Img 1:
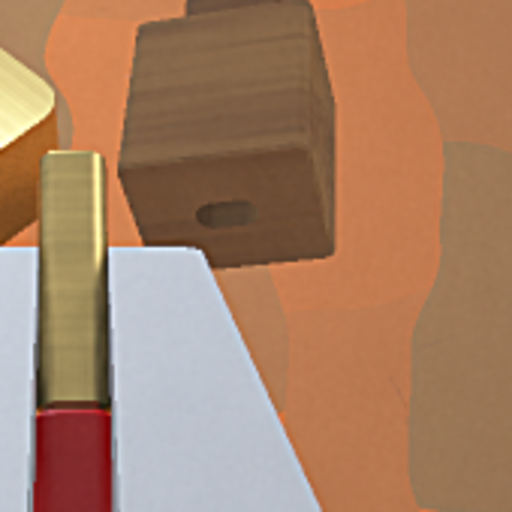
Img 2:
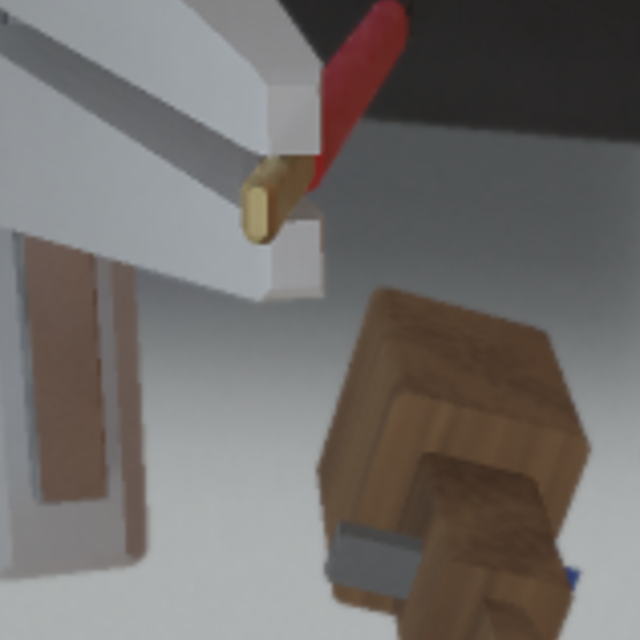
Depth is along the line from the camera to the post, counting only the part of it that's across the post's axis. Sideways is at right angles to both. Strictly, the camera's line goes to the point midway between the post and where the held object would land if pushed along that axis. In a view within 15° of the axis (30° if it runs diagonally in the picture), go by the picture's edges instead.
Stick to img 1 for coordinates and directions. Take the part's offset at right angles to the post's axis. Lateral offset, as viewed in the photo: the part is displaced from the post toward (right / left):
Right

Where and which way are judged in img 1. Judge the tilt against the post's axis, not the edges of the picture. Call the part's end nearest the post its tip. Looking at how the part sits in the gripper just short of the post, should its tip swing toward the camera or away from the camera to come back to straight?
Its tip should swing 10.9° away from the camera.

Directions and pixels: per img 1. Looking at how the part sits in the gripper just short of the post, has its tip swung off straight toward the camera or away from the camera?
Its tip has swung 10.9° toward the camera.

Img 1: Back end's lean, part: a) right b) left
a

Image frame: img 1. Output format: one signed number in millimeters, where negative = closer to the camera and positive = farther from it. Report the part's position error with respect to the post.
14.8
